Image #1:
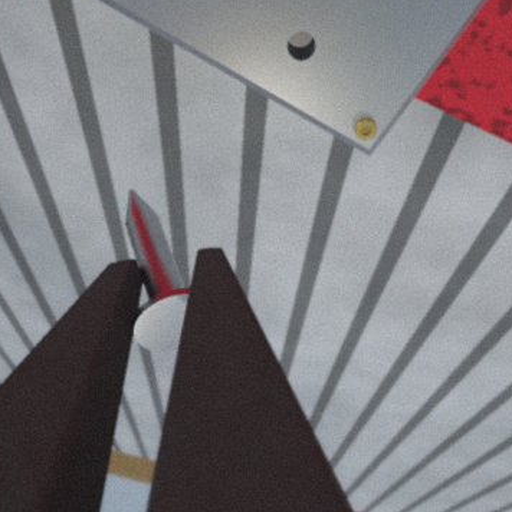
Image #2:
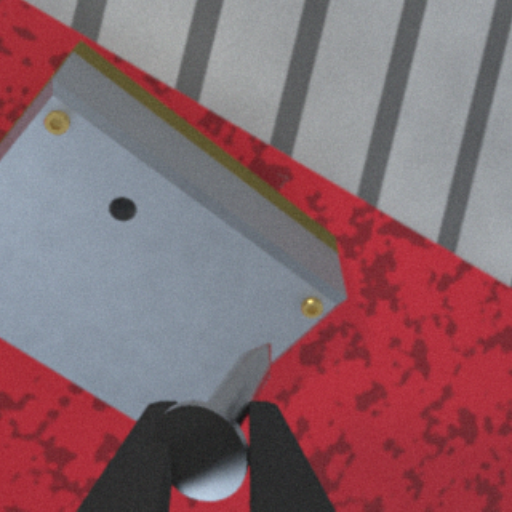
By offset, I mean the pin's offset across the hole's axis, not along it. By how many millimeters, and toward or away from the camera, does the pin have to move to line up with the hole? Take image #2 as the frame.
7.3 mm away from the camera.
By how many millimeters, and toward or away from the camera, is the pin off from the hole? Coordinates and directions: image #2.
7.3 mm toward the camera.
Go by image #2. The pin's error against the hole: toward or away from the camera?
Toward
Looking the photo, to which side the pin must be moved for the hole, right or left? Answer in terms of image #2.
Left
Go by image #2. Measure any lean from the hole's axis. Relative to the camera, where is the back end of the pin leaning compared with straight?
Toward the camera
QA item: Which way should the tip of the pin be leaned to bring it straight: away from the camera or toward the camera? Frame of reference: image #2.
The tip should be leaned 12° toward the camera.
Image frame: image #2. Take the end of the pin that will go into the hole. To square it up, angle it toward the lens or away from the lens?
Toward the lens
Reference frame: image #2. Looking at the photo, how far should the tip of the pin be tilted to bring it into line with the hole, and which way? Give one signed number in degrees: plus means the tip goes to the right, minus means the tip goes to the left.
-20°
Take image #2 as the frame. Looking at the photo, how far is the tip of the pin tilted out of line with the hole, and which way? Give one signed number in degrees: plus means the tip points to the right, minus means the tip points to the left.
20°
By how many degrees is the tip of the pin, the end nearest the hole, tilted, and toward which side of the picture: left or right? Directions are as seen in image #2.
20° to the right
